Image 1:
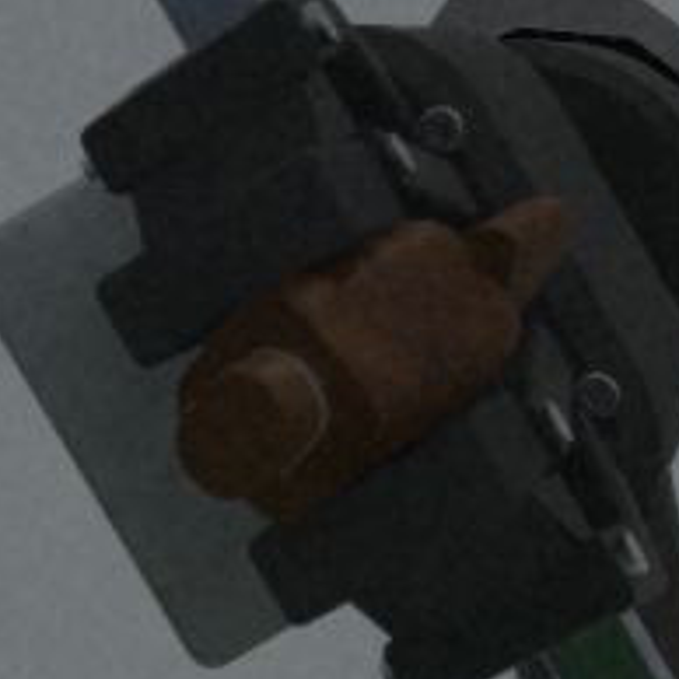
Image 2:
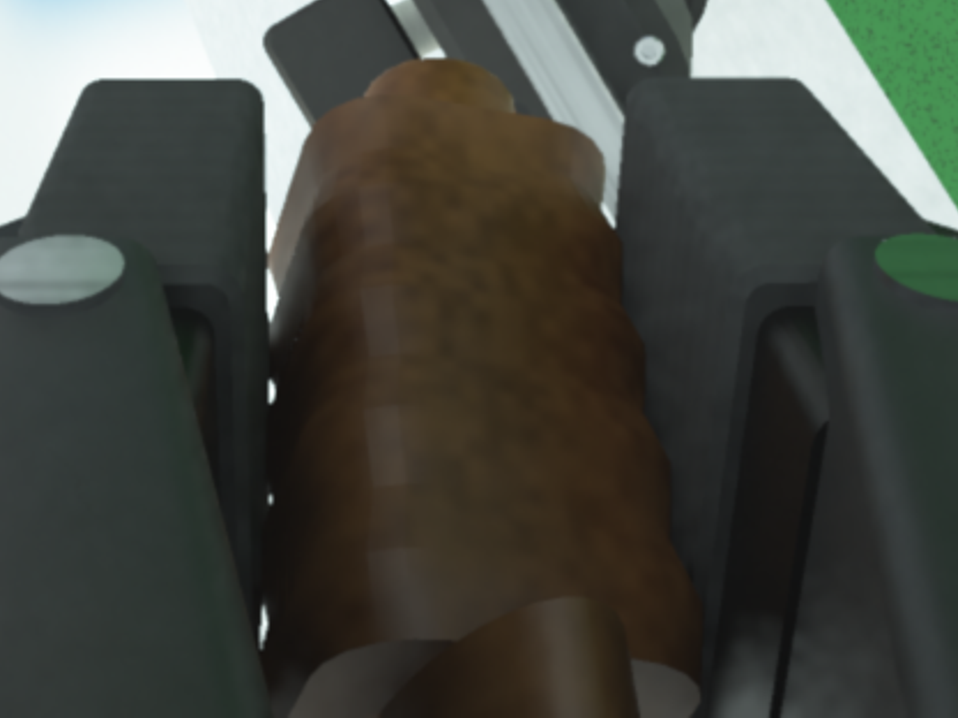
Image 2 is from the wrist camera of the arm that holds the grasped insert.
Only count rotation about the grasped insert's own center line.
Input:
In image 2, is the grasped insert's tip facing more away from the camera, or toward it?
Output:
Away

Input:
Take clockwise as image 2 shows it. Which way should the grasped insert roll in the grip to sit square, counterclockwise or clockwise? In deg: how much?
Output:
Counterclockwise, 13°

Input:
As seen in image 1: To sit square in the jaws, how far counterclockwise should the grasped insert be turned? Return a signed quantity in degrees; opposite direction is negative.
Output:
-13
